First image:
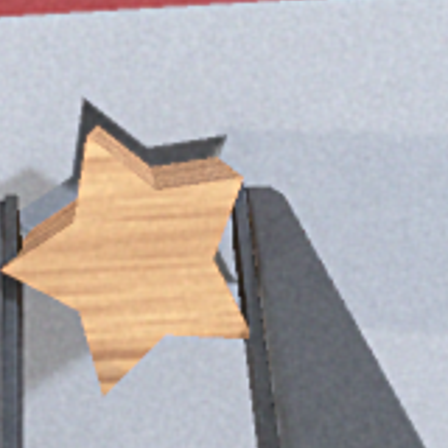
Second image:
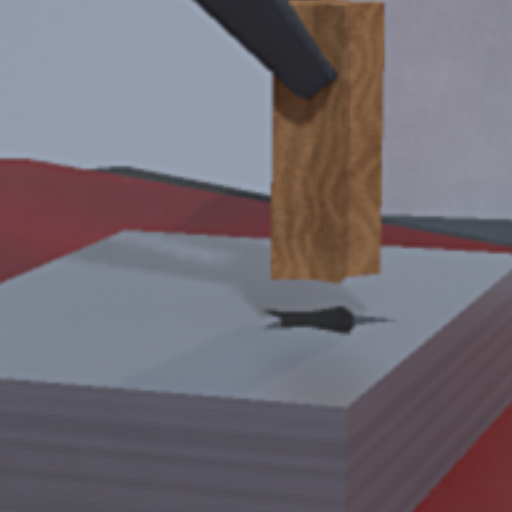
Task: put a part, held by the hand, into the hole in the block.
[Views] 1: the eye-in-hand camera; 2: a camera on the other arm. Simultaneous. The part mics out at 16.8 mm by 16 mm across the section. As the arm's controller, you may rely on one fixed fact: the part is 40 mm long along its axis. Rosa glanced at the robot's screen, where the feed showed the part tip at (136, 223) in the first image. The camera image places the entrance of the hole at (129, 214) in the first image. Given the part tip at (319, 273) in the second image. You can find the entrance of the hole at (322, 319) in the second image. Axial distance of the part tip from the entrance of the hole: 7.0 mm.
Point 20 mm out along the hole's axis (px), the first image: (131, 229)
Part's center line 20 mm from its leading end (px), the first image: (136, 241)
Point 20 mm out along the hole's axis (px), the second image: (324, 185)
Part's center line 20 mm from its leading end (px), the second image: (321, 138)
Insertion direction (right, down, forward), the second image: [-0.01, 0.98, 0.22]
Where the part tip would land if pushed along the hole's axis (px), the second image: (318, 320)
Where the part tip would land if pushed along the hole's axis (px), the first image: (135, 218)
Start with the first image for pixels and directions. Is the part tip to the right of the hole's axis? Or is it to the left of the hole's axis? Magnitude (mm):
0.5 mm right
